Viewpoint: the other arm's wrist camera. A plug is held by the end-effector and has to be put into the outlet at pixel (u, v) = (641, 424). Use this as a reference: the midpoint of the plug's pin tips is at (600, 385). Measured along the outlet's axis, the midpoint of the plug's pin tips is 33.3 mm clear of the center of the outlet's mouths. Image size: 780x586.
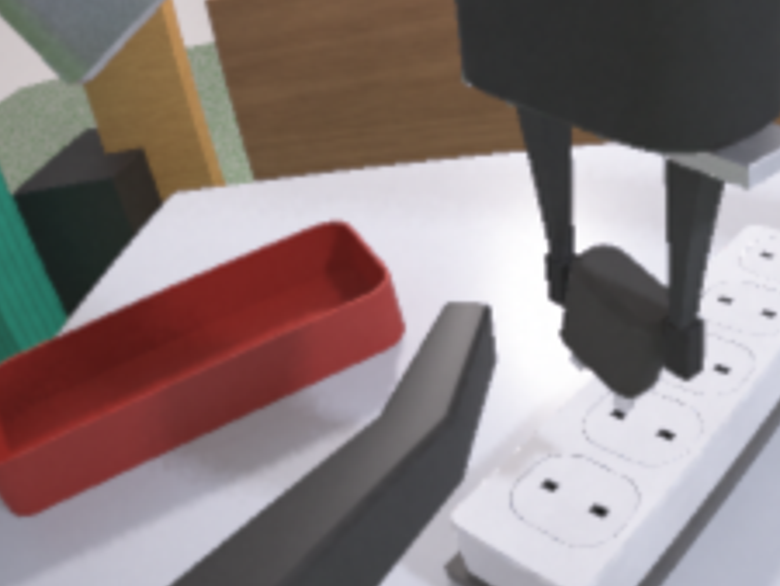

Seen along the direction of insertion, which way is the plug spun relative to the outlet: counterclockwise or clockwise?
It's spun clockwise.
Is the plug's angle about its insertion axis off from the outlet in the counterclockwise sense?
No.
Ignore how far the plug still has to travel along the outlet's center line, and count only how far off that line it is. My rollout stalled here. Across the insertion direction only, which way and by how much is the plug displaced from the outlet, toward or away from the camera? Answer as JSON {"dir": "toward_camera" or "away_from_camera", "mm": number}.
{"dir": "toward_camera", "mm": 12.2}
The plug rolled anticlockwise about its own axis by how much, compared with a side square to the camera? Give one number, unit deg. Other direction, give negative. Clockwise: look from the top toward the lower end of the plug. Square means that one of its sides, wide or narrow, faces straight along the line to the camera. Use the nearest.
-33
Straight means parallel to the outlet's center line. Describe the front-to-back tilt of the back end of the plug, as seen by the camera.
Leaning toward the camera
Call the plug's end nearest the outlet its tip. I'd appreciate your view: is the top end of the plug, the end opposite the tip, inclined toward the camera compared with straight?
Yes
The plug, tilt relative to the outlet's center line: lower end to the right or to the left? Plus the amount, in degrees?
Left, 13°
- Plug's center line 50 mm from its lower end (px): (625, 293)
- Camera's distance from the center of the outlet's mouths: 30.4 cm
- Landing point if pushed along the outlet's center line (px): (609, 451)
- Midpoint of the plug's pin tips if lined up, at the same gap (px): (635, 358)
